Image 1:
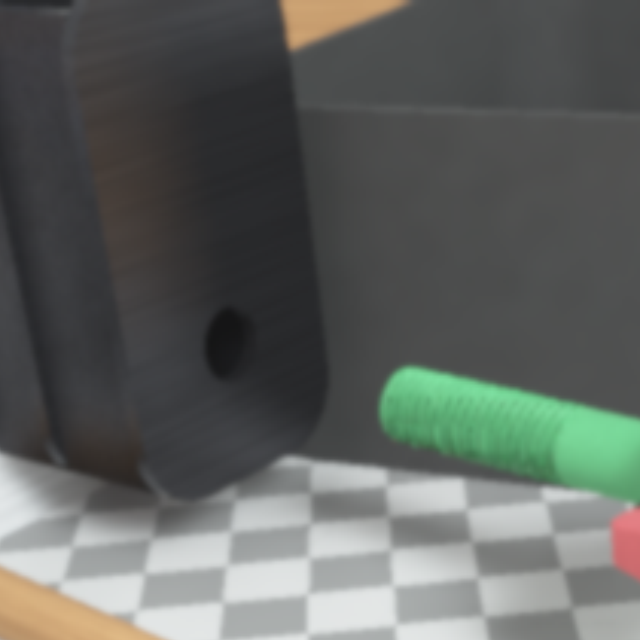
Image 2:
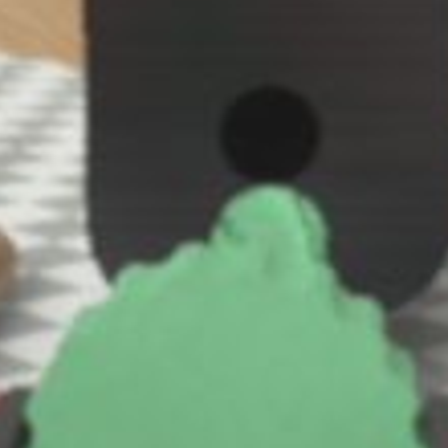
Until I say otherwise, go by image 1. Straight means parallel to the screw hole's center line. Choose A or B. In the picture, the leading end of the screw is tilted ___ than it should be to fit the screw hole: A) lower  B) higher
B
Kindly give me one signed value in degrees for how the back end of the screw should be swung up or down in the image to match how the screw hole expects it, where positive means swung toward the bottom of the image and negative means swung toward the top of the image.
-2°
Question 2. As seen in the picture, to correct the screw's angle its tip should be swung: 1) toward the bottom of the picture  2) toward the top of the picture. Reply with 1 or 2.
1
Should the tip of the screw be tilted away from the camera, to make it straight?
No
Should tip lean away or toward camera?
toward
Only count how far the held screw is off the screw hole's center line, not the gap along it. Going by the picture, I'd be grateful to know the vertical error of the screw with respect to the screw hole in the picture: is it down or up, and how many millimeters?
Down, 3.4 mm
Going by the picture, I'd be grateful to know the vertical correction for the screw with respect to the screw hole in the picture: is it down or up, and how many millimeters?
Up, 3.4 mm
